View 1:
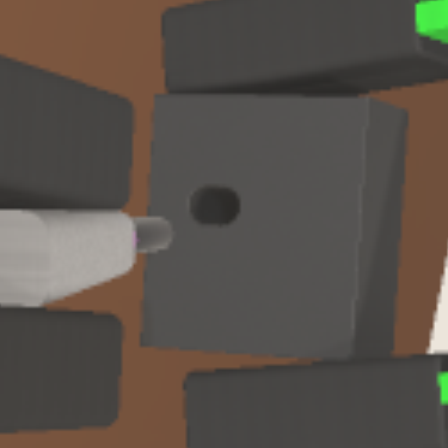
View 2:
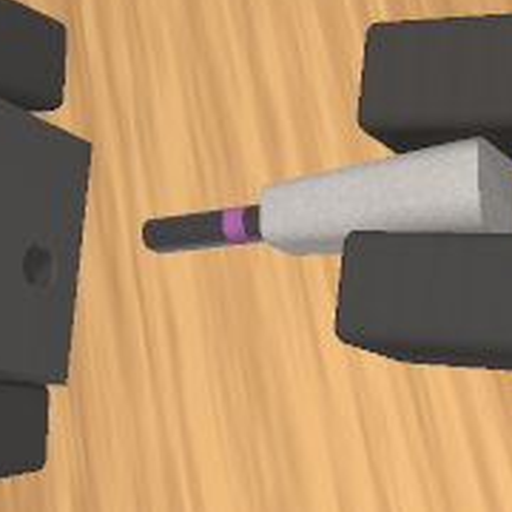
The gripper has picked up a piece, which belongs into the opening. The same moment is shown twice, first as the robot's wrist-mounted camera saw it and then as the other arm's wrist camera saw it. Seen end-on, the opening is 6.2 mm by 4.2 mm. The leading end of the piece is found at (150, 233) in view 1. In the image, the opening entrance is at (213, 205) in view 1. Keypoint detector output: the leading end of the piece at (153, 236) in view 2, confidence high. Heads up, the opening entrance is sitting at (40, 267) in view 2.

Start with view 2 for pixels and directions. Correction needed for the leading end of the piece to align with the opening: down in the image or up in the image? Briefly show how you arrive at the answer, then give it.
Tip at (153, 236), opening at (40, 267)
Gap along the axis ≈ 13.4 mm
Pushed straight in, it lands at (51, 237)
Its miss has a component of 29.8 px up in the image
Scale that way ≈ 8.82 px/mm
Offset = 29.8 / 8.82 = 3.4 mm
Final answer: Down
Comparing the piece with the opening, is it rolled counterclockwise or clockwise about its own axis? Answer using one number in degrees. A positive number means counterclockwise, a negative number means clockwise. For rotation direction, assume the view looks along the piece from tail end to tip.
+1
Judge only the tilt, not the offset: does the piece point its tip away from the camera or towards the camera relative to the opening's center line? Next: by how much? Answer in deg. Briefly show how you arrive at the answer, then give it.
If it were straight, the piece would be seen about 60° from end-on
It's seen about 61° from end-on
Its tail end leans 61 - 60 = 1° away from the camera, so its tip points towards the camera
Final answer: 1° towards
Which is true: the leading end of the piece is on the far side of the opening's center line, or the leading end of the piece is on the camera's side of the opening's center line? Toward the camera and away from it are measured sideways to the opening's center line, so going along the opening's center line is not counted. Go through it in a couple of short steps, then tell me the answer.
View 2: tip at (153, 236), opening at (40, 267)
View 1: tip at (150, 233), opening at (213, 205)
Let g be the gap along the axis, d the offset away from view 2's camera, and s the offset downward in view 2
s ≈ -3.4 mm
In view 2 it looks 12.3 mm out along the axis: 0.83 g + 0.56 d + 0.01 s = 12.3
In view 1 it looks 6.2 mm out along the axis: 0.38 g + 0.88 d + 0.27 s = 6.2
Solving: g = 13.3 mm, d = 2.4 mm
Final answer: Far side
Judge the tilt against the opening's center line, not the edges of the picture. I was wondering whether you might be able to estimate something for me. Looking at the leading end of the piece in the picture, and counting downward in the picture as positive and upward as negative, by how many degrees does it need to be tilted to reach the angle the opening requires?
-6°
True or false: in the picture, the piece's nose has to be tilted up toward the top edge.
True
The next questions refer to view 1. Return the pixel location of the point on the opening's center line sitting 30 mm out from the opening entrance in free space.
(99, 188)
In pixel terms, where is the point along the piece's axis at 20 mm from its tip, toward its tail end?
(68, 246)
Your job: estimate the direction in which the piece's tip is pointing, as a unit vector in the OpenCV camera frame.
[0.43, -0.13, 0.89]
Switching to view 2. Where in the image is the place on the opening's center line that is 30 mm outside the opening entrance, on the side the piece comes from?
(286, 268)
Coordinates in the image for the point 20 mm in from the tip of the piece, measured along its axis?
(327, 214)
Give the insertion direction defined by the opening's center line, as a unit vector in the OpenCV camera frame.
[-0.82, -0.02, 0.58]
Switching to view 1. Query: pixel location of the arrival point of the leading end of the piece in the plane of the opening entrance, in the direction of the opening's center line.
(198, 238)
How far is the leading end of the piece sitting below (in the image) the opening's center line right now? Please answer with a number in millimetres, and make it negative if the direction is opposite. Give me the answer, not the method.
+3.9
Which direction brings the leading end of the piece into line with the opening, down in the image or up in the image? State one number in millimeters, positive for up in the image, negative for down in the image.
+3.9
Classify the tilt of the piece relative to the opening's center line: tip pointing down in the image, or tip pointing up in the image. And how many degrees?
6° up
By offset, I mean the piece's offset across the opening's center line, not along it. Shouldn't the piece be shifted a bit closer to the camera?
Yes
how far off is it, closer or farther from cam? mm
farther, 1.3 mm
